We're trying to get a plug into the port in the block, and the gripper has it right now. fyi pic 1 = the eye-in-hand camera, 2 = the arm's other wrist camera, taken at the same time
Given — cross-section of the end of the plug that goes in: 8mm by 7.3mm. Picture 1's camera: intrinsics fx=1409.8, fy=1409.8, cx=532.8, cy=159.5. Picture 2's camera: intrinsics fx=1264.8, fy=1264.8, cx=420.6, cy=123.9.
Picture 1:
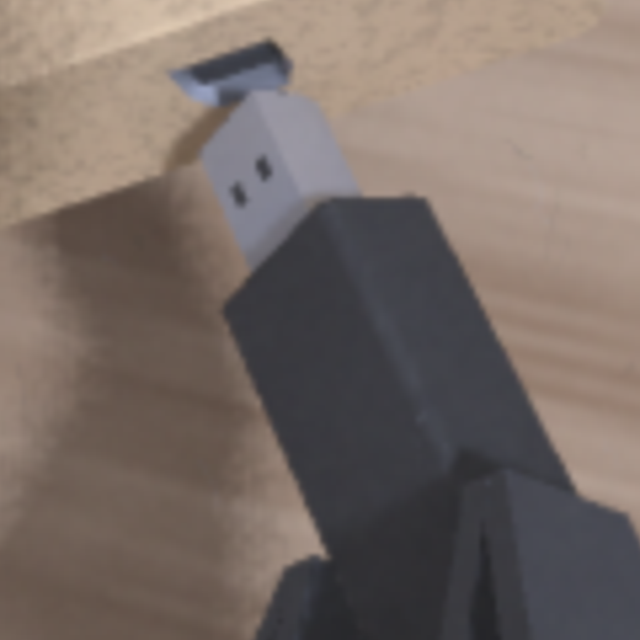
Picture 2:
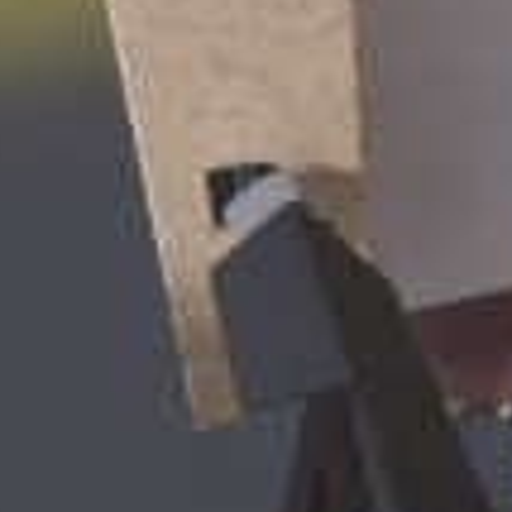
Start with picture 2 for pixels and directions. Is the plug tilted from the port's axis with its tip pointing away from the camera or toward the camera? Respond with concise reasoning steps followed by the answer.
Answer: Tip at (278, 206)
30 mm back along its center line: (345, 408)
If it were straight, that would be at (347, 458)
The difference has a component of 42.1 px toward the camera
At about 7.26 px/mm, that's 42.1 / 7.26 = 5.8 mm
Its tail end leans asin(5.8 / 30) = 11° that way, so its tip points away from the camera
Final answer: Away

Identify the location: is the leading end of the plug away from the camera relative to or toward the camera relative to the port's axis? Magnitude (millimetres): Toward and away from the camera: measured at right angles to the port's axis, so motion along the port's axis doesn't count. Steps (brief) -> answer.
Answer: Picture 2: tip at (278, 206), port at (247, 194)
Picture 1: tip at (261, 121), port at (237, 76)
Let g be the gap along the axis, d the offset away from picture 2's camera, and s the offset to the right in picture 2
s ≈ 2.6 mm
In picture 2 it looks 1.9 mm out along the axis: 0.7 g + 0.72 d - 0.01 s = 1.9
In picture 1 it looks 1.1 mm across the axis (right is positive): -0.94 d + 0.35 s = 1.1
Solving: g = 3.0 mm, d = -0.2 mm
Final answer: Toward, 0.2 mm

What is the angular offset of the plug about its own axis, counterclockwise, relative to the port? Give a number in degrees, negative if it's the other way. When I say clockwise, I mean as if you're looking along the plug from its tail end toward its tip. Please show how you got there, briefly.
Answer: Across its tip, its midline runs from (251, 230) to (305, 182)
Matched to the port, that would run from (241, 214) to (314, 199)
So it's rolled about 35° counterclockwise
Final answer: 35

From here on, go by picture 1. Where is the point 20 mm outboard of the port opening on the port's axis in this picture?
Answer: (290, 318)

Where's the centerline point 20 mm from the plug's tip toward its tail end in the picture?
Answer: (365, 342)

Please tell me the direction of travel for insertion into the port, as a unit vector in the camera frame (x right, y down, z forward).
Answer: [-0.27, -0.88, 0.38]

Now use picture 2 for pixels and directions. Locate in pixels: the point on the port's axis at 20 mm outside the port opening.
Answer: (285, 346)

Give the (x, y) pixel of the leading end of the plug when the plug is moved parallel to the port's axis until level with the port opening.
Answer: (273, 186)

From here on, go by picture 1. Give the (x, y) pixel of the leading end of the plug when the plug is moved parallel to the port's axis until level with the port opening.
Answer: (254, 88)

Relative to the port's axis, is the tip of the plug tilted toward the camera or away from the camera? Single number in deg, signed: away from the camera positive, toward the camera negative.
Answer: 2

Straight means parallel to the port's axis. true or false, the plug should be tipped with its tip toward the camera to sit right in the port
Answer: true
